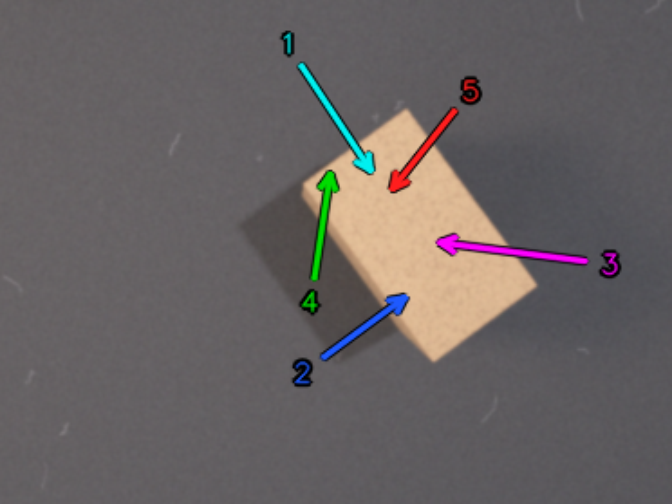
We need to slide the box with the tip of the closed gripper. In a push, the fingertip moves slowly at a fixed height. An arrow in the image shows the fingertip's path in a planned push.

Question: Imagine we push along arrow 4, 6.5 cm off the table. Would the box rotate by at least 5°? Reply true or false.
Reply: true
